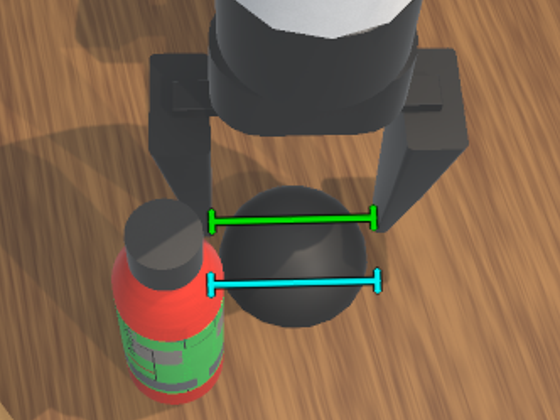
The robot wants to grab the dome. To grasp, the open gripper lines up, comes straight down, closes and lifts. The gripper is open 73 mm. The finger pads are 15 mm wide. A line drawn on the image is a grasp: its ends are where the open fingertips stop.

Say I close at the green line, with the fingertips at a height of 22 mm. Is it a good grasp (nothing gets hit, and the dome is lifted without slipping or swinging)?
No.
